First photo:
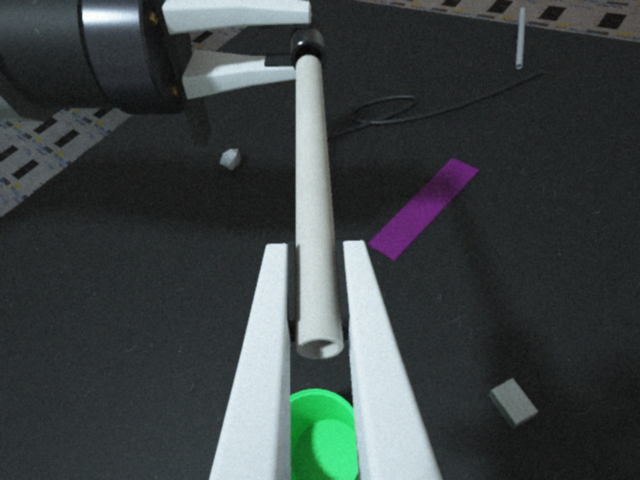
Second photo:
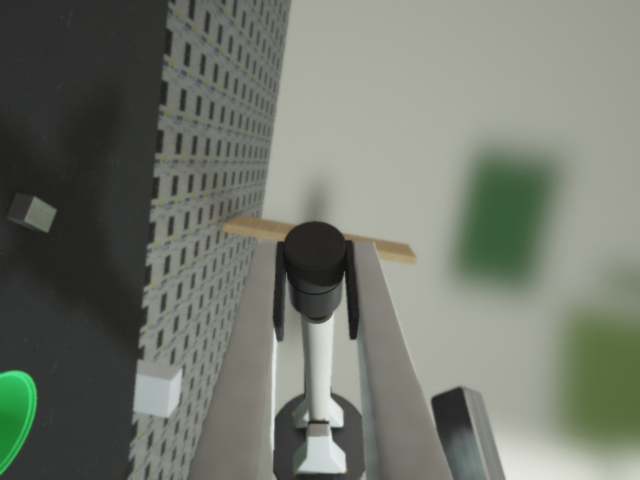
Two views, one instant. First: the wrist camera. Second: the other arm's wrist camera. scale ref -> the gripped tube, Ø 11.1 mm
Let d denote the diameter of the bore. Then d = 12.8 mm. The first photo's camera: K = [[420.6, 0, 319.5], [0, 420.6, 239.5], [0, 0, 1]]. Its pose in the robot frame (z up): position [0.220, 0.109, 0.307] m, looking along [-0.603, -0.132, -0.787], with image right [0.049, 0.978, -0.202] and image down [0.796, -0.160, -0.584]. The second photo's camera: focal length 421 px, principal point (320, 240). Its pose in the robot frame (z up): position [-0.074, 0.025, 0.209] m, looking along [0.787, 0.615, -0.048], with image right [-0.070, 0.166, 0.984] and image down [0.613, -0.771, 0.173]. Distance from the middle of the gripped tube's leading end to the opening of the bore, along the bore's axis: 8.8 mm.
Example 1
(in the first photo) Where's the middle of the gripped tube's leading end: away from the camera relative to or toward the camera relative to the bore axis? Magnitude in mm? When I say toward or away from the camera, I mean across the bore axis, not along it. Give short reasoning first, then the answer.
The first photo: tip at (308, 67), bore at (308, 59)
The second photo: tip at (316, 308), bore at (315, 294)
Let g be the gap along the axis, d the offset away from the first photo's camera, and s the offset to the right in the first photo
s ≈ -0.1 mm
In the first photo it looks 3.5 mm out along the axis: 0.43 g + 0.9 d = 3.5
In the second photo it looks 4.6 mm out along the axis: 0.52 g - 0.85 s = 4.6
Solving: g = 8.7 mm, d = -0.3 mm
Final answer: toward, 0.3 mm

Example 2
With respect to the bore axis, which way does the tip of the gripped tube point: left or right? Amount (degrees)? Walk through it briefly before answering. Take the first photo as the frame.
Tip at (308, 67)
50 mm back along its center line: (311, 133)
If it were straight, that would be at (310, 133)
The difference has a component of 0.3 px right
At about 2.74 px/mm, that's 0.3 / 2.74 = 0.1 mm
Its back end leans asin(0.1 / 50) = 0° that way
Final answer: 0°
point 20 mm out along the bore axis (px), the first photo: (309, 81)
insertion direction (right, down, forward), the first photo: [-0.03, -0.75, 0.66]
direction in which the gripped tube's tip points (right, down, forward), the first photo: [-0.04, -0.75, 0.66]
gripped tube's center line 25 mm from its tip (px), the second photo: (317, 341)
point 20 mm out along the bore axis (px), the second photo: (316, 324)
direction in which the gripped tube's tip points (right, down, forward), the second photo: [0.00, -0.62, -0.78]
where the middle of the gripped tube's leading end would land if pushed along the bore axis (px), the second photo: (316, 294)
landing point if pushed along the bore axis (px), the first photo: (308, 58)
